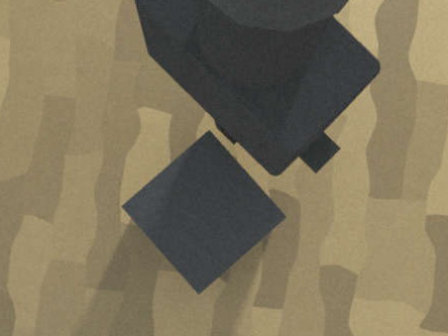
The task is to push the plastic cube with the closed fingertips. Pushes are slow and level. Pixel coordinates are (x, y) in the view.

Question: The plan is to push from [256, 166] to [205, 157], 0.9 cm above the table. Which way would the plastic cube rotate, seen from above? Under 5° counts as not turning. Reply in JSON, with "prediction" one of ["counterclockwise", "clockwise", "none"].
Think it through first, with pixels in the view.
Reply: In the view, it goes mostly left.
The center of mass is at [203, 215].
The push's line passes above the center of mass.
Pushing left, above the center of mass, turns it counterclockwise.
Answer: {"prediction": "counterclockwise"}
